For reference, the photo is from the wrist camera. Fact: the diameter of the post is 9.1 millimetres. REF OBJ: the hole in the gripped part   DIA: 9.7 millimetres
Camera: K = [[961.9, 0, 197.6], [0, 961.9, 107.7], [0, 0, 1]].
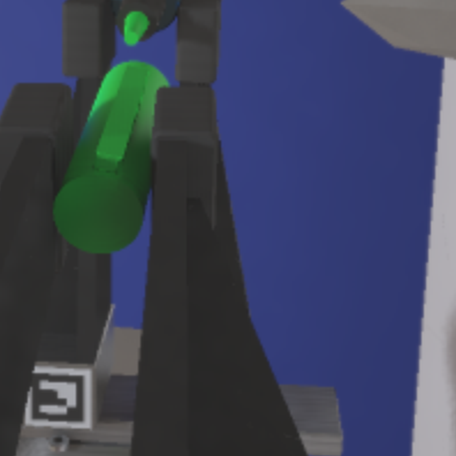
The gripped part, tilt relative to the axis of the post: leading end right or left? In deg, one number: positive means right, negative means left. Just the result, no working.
0.0
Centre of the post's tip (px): (130, 38)
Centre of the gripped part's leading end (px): (136, 93)
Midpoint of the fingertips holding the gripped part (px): (115, 152)
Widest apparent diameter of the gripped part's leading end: 69 px
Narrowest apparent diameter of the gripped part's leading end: 63 px
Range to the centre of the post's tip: 18.3 cm
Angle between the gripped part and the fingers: 3.5°
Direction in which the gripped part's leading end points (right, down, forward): [0.06, -0.39, 0.92]
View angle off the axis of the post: 20.5°
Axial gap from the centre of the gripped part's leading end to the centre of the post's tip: 24.0 mm
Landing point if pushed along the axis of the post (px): (151, 44)
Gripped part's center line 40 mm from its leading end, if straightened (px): (99, 211)
